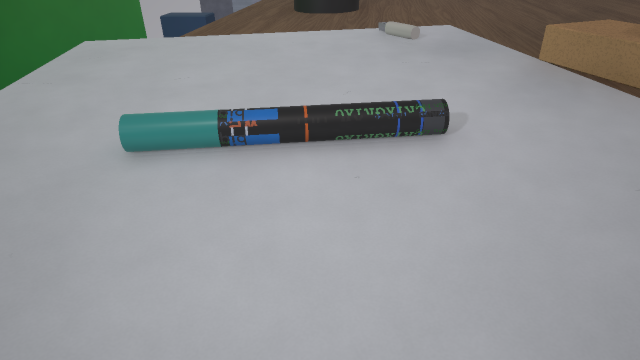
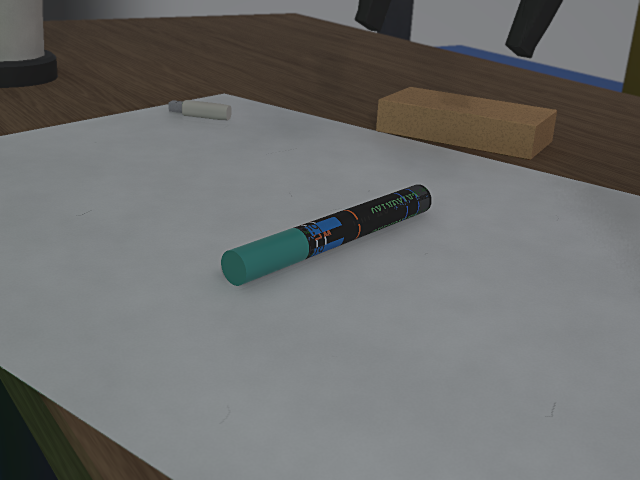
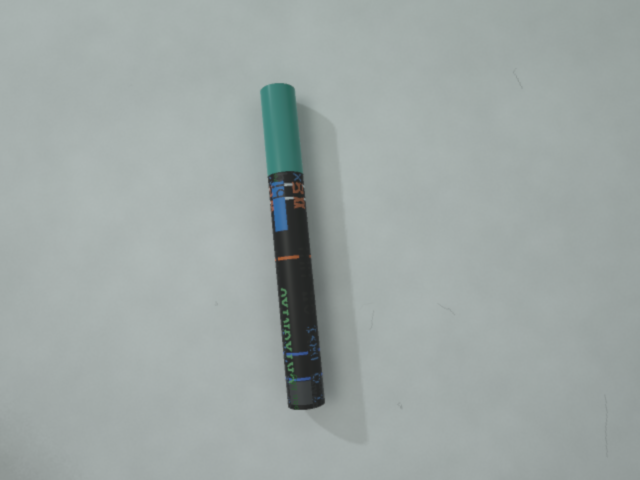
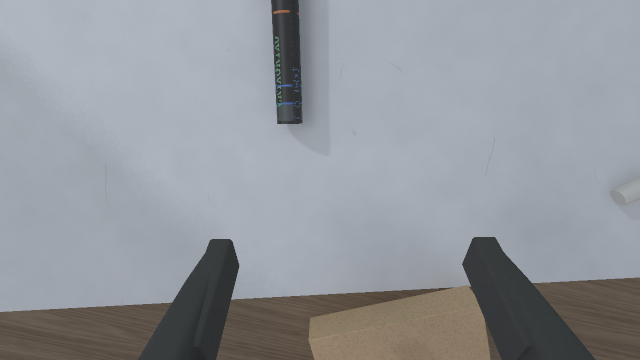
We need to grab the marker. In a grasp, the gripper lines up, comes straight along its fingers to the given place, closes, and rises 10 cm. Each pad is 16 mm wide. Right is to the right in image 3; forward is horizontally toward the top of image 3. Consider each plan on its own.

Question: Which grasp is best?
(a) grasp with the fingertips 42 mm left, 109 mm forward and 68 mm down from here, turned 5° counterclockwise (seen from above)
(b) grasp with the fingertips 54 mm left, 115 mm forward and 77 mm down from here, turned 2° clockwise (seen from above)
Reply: (b)
